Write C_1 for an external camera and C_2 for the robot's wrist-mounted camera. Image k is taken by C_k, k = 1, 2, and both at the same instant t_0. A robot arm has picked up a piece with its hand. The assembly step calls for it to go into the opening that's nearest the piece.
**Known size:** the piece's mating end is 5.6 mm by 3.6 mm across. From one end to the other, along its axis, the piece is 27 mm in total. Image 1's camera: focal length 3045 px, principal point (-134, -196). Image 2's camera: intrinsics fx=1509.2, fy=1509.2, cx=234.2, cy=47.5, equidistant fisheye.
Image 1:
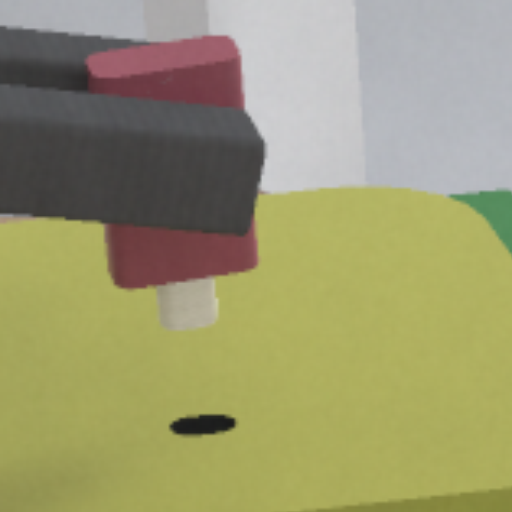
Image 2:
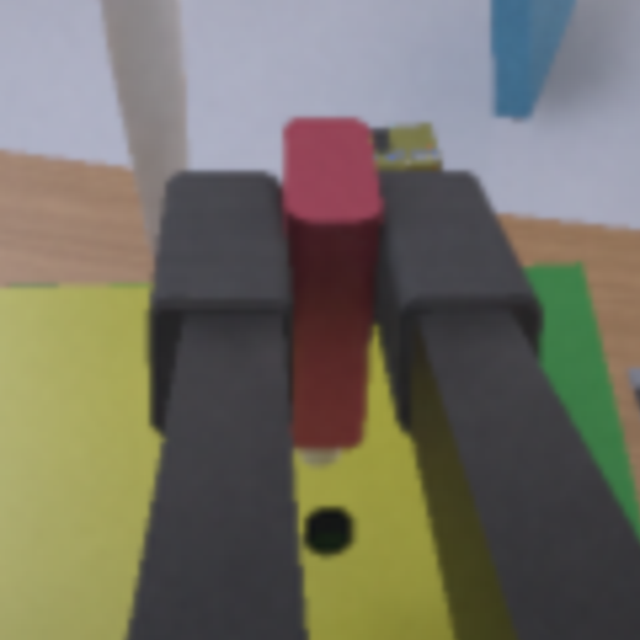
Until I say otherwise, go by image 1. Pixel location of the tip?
(188, 320)
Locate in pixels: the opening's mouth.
(203, 425)
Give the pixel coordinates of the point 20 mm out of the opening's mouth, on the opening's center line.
(187, 227)
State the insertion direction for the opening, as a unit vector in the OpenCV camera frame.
[0.10, 0.97, 0.22]
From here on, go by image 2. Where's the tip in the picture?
(318, 444)
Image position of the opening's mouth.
(328, 530)
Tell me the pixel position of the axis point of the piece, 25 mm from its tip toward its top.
(329, 190)
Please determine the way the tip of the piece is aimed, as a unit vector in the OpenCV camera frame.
[0.00, 0.88, 0.47]
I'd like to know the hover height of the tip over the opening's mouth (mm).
10.6 mm
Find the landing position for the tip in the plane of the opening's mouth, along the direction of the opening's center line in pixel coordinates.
(324, 535)
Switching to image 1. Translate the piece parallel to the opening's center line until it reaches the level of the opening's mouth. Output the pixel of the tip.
(196, 424)
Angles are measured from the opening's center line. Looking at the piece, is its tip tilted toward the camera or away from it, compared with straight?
away
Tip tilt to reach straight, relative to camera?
5° toward the camera.
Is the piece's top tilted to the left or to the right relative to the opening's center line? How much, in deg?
left, 1 deg
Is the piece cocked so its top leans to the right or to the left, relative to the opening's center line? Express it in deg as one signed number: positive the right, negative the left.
-1
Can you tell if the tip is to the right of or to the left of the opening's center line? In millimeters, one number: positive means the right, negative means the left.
-0.6
